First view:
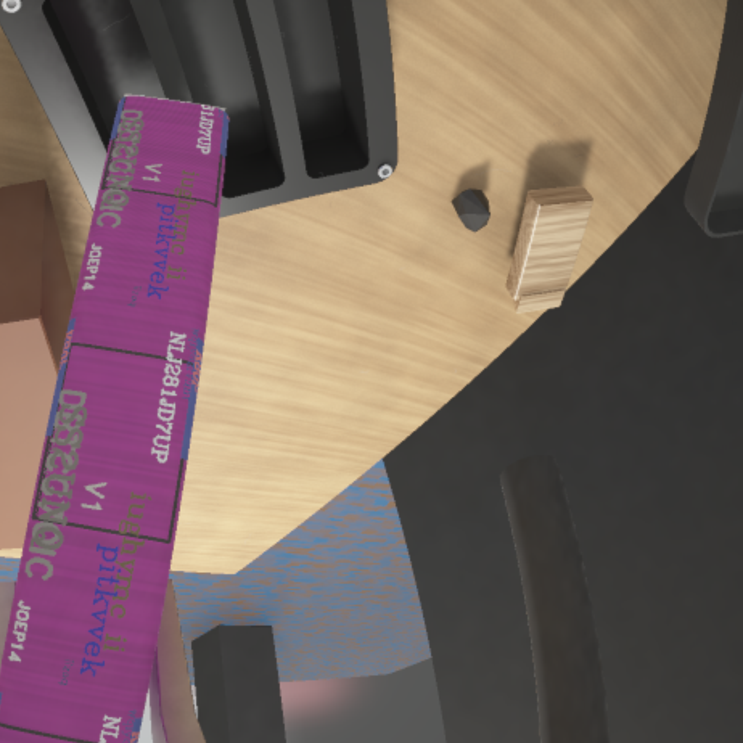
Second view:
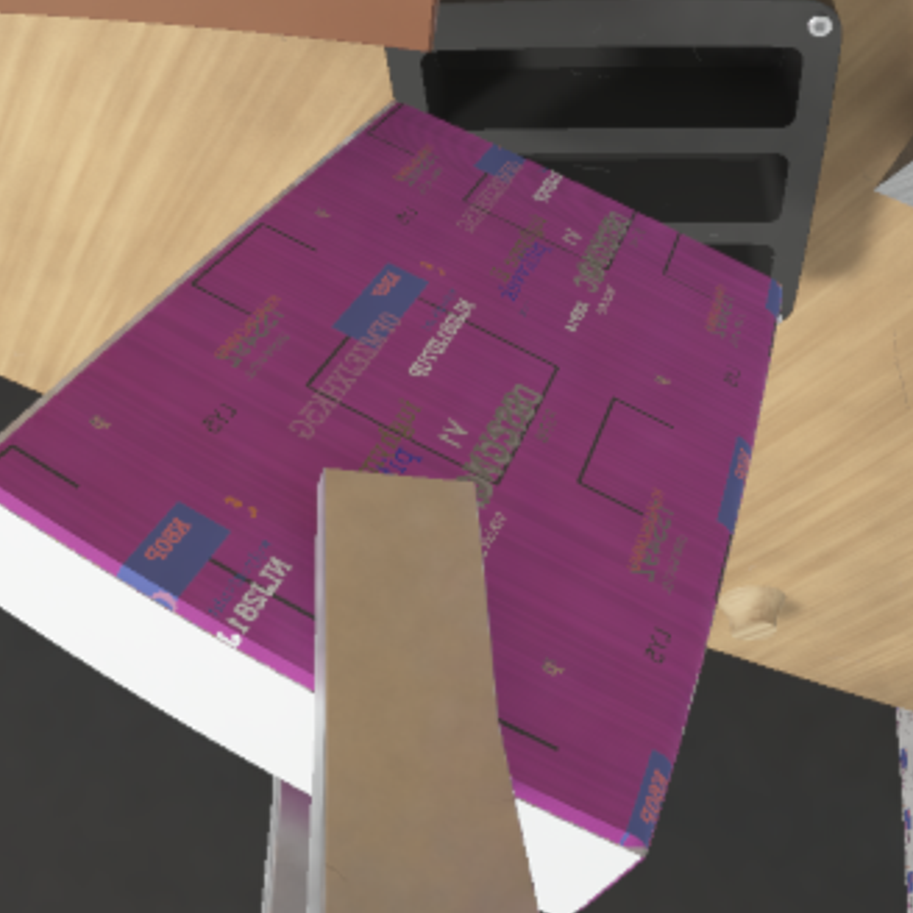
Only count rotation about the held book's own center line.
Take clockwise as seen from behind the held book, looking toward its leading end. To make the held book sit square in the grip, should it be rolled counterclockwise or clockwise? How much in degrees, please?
clockwise, 3°
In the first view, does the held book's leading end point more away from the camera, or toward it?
away
